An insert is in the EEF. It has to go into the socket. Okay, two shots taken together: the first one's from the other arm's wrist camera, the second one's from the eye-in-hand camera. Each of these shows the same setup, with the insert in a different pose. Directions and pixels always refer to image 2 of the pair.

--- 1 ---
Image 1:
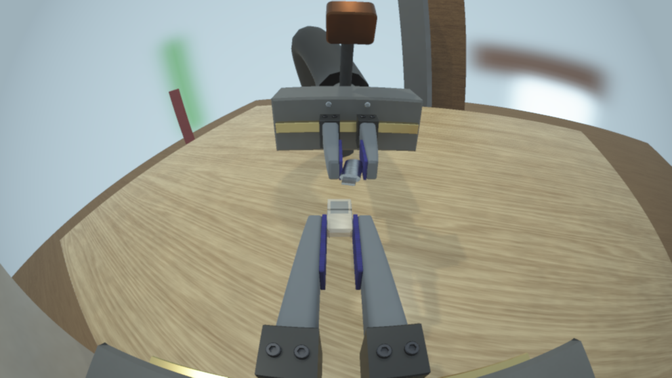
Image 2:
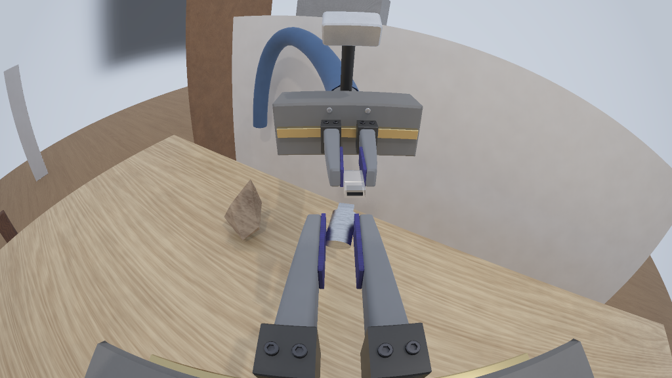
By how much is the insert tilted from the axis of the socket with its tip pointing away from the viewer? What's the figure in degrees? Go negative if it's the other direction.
-2
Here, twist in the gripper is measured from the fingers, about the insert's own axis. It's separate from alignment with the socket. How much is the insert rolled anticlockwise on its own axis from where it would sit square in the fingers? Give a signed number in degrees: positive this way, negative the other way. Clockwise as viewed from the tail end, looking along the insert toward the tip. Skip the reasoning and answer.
0

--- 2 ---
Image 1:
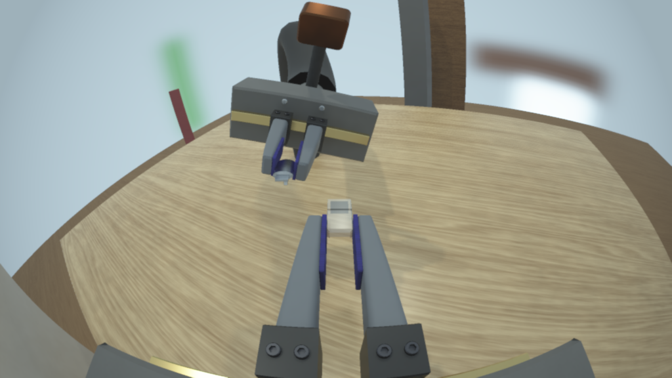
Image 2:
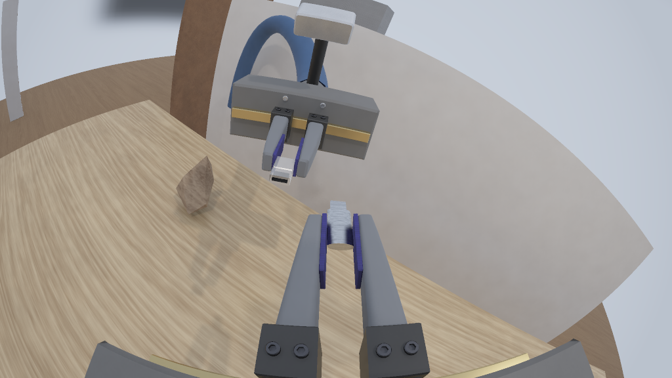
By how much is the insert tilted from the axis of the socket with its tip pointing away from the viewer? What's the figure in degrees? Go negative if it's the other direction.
-8
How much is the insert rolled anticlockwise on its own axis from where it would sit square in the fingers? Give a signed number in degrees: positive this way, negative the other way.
-10

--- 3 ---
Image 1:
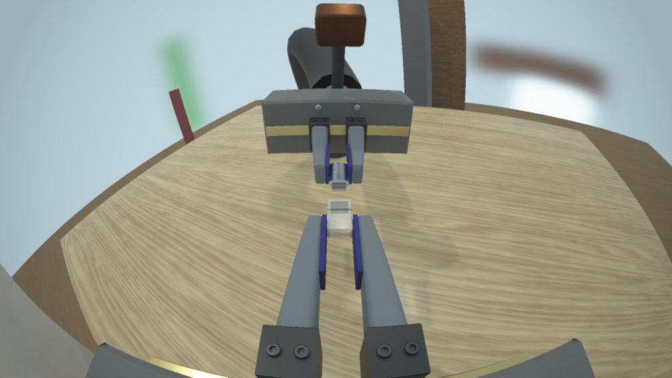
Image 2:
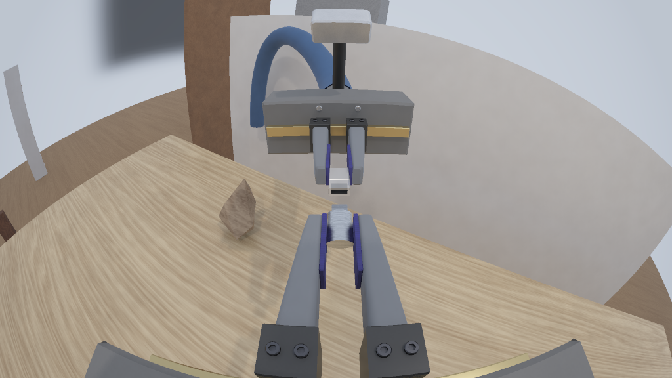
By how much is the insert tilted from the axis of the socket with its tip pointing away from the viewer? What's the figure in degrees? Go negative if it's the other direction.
0
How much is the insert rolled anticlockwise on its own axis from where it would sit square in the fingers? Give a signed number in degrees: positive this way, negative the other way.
0

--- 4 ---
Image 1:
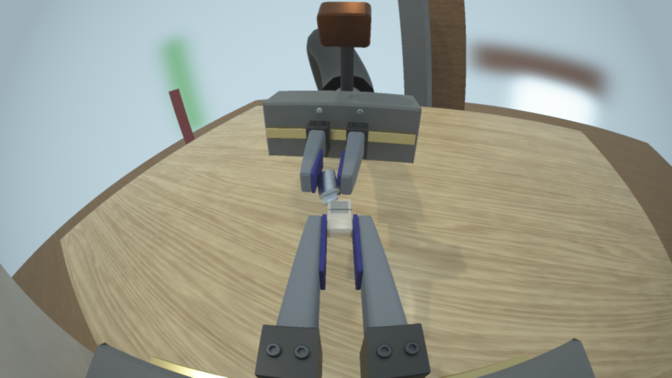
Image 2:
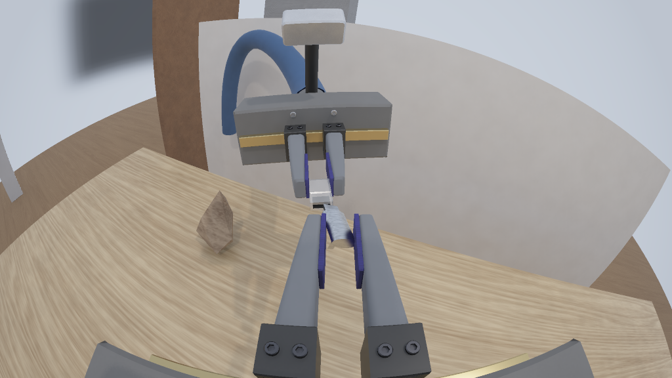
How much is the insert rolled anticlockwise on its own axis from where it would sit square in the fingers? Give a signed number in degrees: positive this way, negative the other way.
-22

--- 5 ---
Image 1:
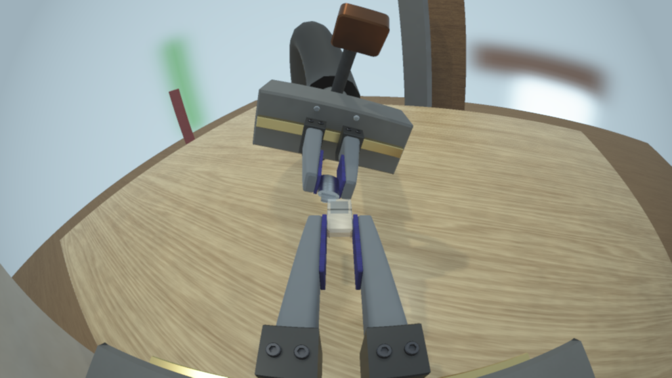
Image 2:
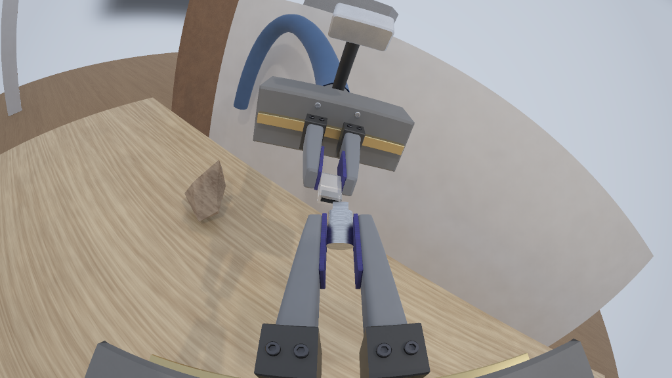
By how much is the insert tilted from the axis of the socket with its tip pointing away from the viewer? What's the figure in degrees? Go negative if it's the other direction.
-7
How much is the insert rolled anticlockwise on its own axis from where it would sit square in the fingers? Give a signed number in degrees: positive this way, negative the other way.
0
